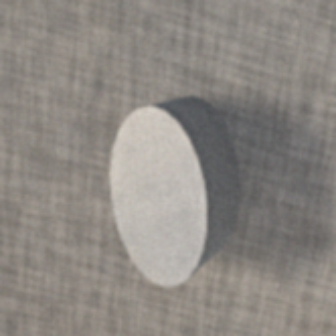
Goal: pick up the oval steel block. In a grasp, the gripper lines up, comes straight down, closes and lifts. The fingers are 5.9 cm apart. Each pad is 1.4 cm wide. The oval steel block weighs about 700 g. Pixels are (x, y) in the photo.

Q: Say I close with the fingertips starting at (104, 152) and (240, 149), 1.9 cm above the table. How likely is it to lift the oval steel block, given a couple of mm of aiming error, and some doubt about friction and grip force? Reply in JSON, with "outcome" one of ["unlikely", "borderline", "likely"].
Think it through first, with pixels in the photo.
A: Way in: clear.
The fingers overlap it by 1.9 cm from their tips.
Width at the pads: 3.7 cm
Once gripped, the pads press on it about 10° from head-on.
Weight: about 700 g
Center of mass: (179, 189), 1.7 cm horizontally from the middle of where it's gripped
The pads can hold that.
Answer: {"outcome": "likely"}
